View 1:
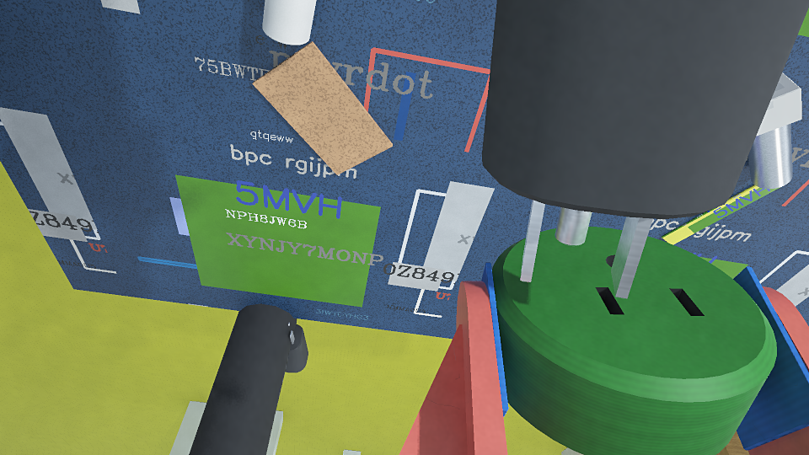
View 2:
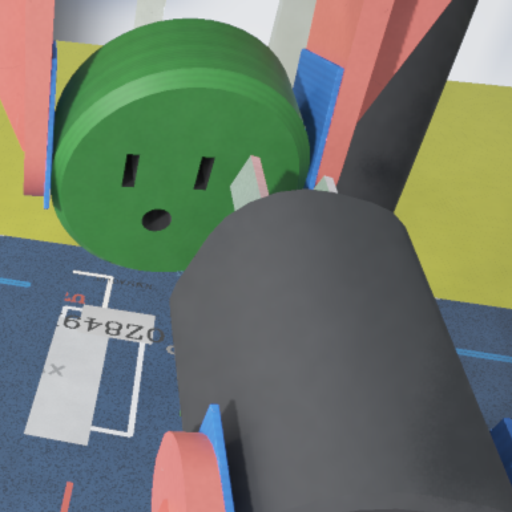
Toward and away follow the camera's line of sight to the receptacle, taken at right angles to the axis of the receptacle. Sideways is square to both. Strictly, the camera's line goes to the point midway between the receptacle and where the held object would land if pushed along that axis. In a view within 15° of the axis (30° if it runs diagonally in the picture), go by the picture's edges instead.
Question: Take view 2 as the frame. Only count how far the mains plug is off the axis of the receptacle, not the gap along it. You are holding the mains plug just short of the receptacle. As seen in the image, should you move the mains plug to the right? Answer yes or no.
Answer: No
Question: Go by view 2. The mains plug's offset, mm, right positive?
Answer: 16.0 mm
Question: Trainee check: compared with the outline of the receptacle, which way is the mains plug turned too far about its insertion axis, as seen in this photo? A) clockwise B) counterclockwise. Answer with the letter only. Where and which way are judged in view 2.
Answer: A
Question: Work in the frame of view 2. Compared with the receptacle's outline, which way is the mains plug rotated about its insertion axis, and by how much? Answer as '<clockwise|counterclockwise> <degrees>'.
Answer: clockwise 15.0
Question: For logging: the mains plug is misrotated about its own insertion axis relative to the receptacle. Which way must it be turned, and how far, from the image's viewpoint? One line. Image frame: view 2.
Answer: counterclockwise 15.0 degrees
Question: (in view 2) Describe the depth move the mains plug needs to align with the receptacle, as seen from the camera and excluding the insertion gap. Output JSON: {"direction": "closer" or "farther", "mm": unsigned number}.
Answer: {"direction": "farther", "mm": 0.8}
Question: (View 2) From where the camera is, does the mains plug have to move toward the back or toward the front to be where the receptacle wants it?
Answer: back
